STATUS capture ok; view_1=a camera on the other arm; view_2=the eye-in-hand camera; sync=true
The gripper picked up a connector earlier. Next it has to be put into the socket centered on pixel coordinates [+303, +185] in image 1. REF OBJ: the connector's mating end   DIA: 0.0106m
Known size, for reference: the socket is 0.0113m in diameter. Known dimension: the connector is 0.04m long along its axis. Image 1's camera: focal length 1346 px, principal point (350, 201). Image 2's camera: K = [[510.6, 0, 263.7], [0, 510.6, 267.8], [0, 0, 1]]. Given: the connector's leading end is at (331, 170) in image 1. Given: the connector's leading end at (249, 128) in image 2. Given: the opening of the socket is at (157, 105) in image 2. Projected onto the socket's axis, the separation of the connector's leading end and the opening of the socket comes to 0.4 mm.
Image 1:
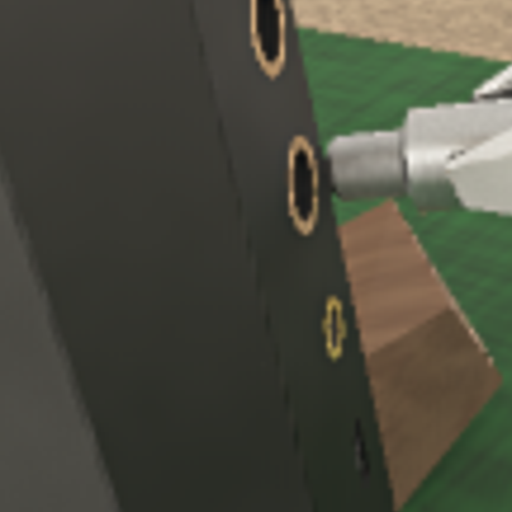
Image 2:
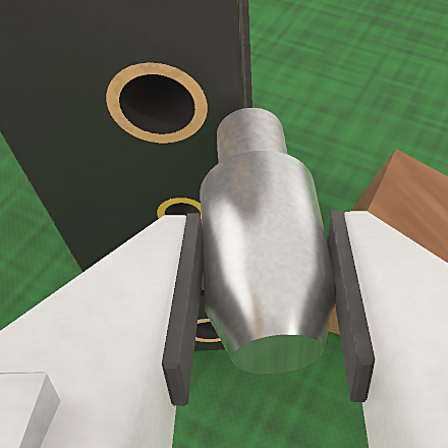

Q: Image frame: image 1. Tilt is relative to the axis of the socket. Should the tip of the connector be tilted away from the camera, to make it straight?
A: Yes

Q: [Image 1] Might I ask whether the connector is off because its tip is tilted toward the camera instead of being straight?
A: Yes

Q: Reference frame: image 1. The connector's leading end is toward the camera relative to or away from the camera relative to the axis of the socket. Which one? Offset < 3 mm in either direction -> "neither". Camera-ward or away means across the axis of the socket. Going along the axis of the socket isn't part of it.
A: away

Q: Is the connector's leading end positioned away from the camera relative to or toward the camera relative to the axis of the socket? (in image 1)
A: away
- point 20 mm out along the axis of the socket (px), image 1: (433, 178)
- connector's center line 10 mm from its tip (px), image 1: (391, 163)
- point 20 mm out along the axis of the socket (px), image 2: (148, 208)
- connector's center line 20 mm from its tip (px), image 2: (261, 225)
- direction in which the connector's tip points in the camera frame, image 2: [-0.10, -0.82, 0.56]
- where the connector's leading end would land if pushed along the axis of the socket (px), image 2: (249, 126)
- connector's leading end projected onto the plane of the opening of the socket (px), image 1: (328, 170)
